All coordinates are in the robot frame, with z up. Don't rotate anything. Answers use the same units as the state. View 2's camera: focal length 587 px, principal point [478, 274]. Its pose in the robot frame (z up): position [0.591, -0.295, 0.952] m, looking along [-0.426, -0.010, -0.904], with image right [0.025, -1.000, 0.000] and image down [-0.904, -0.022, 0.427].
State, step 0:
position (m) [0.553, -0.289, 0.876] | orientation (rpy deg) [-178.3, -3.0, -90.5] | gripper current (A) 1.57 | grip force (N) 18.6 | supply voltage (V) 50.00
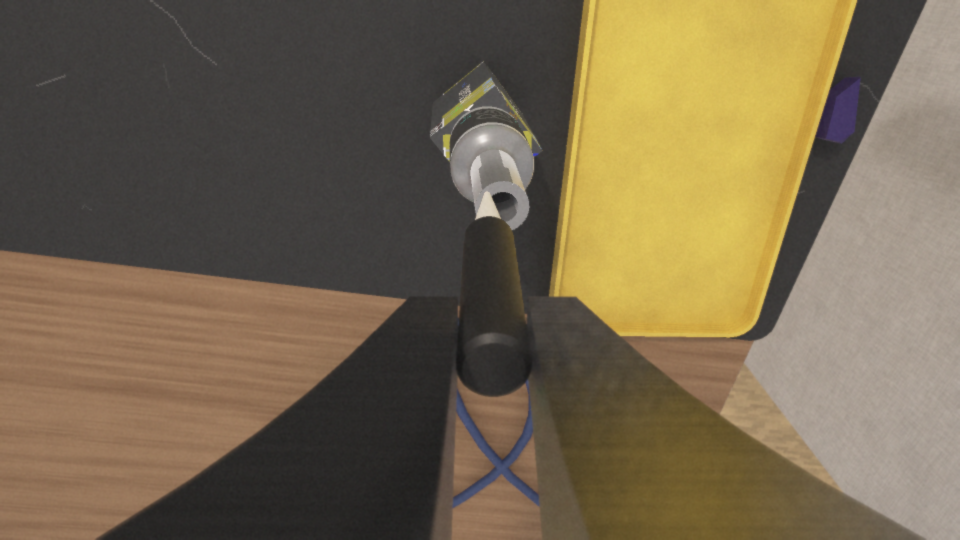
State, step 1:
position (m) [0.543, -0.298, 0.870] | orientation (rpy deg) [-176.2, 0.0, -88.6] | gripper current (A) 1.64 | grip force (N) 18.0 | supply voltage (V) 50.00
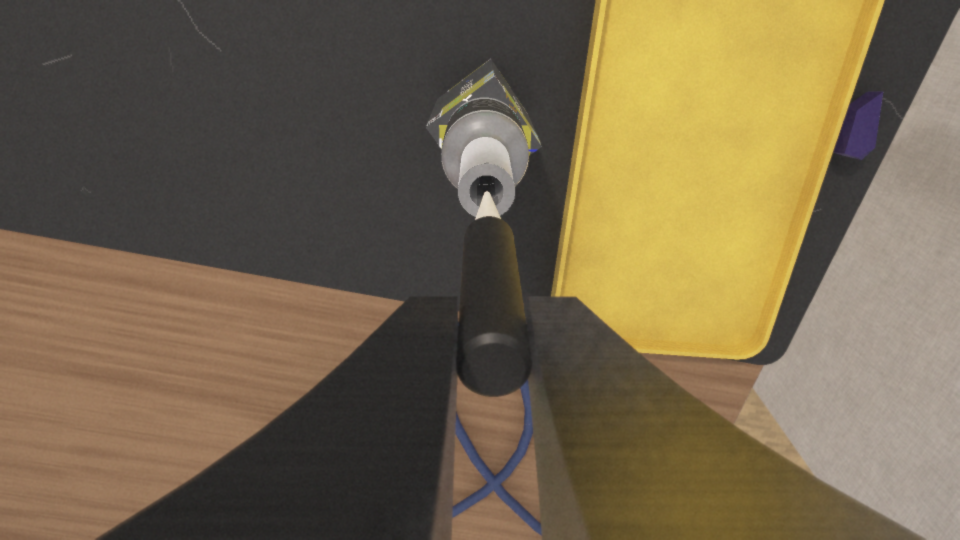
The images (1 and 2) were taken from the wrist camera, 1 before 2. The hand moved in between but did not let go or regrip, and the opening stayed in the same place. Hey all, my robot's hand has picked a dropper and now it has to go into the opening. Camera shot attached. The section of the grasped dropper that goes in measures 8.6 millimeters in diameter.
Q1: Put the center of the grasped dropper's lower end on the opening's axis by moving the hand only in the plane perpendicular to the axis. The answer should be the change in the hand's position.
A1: [0.000, 0.000, 0.000]

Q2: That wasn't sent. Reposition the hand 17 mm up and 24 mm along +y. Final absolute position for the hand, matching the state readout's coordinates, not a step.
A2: [0.543, -0.274, 0.887]

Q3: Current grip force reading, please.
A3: 18.0 N

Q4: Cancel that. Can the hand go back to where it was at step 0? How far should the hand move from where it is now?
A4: [0.010, 0.009, 0.006]
